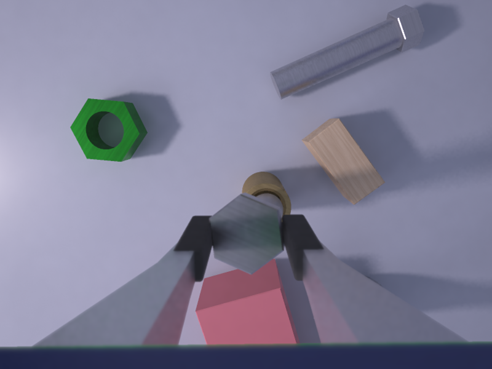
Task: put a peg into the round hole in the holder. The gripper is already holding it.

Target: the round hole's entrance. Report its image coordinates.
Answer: [266, 207]
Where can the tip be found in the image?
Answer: [266, 209]
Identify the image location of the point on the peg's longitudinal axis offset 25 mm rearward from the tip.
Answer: [263, 214]
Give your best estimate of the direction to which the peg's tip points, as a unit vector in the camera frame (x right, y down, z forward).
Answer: [0.12, -0.02, 0.99]
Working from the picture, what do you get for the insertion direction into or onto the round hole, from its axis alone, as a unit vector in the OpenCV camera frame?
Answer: [0.00, -0.17, 0.99]
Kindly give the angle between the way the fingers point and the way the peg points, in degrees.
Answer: 11
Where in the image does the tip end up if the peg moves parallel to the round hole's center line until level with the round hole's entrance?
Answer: [266, 207]
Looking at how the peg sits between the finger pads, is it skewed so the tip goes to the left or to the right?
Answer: Right
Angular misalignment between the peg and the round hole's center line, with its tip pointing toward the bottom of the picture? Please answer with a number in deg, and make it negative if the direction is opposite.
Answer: 9
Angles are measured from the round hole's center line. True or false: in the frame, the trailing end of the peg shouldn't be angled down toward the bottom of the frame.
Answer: False
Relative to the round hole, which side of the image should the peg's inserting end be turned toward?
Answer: Left
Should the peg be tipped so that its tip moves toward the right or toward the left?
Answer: Its tip should move toward the left.
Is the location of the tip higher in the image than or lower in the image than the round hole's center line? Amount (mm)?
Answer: 0.0 mm
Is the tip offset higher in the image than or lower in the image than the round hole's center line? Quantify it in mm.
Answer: 0.0 mm
